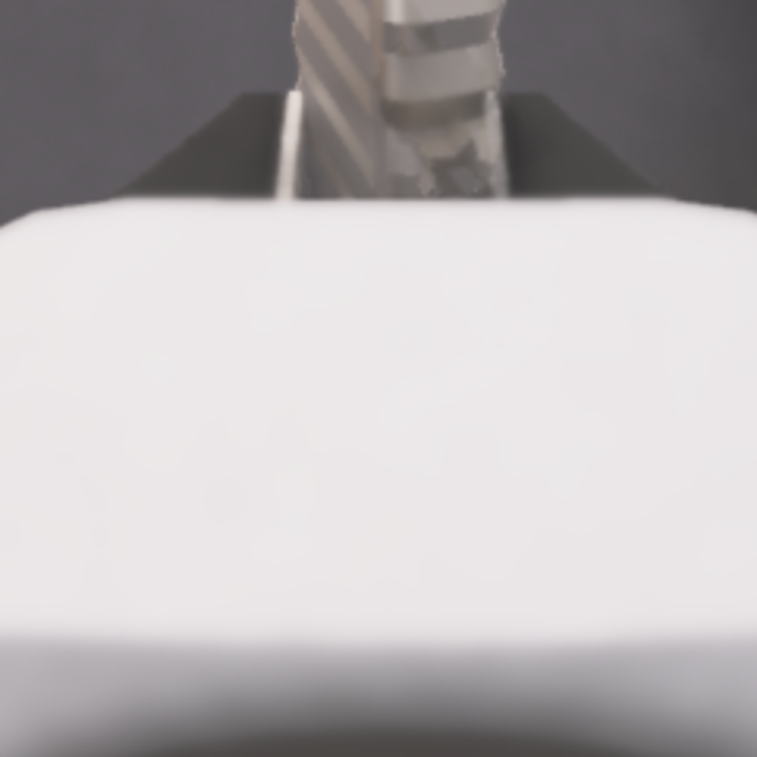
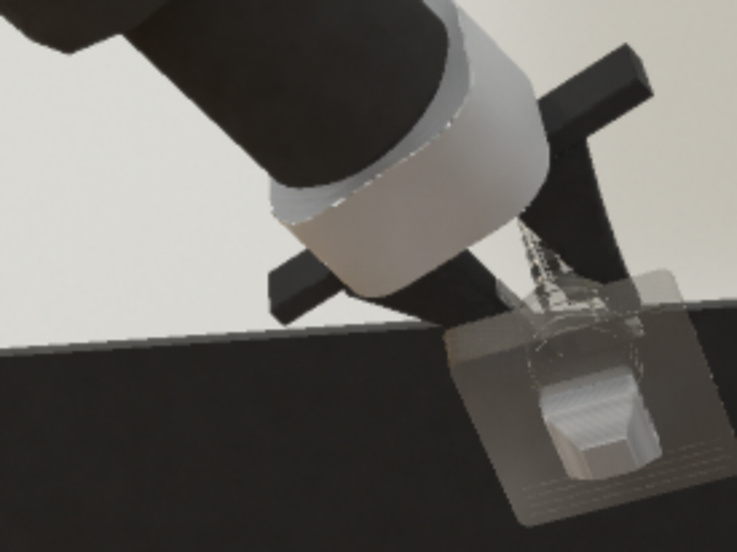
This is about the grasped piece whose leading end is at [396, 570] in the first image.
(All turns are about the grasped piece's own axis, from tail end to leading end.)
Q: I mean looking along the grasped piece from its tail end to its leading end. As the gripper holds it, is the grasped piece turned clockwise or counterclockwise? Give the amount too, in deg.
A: Counterclockwise, 19°
